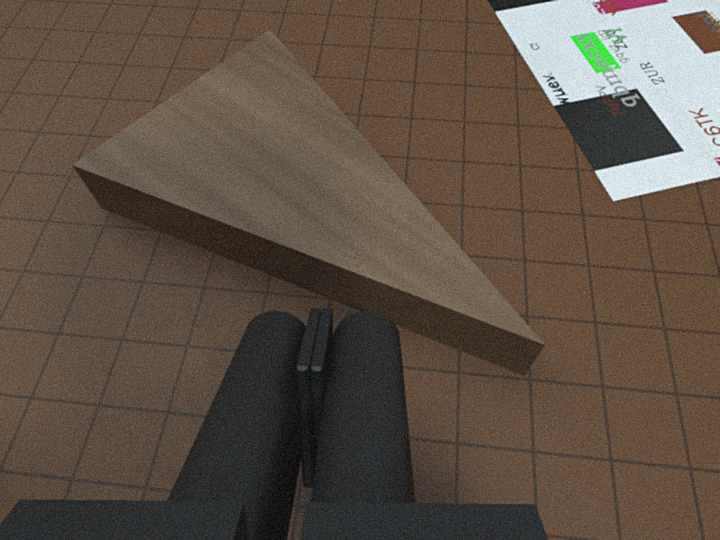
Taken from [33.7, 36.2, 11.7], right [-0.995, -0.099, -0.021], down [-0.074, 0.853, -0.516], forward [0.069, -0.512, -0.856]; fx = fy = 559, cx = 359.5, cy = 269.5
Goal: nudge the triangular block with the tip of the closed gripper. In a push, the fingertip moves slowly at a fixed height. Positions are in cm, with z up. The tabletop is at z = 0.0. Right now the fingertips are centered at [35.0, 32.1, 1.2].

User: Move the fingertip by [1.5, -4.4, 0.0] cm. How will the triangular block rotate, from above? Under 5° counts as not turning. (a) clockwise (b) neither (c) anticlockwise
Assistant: c

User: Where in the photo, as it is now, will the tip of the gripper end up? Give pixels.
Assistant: [285, 184]

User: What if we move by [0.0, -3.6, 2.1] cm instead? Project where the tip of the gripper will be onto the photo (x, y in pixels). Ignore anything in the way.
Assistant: [339, 153]
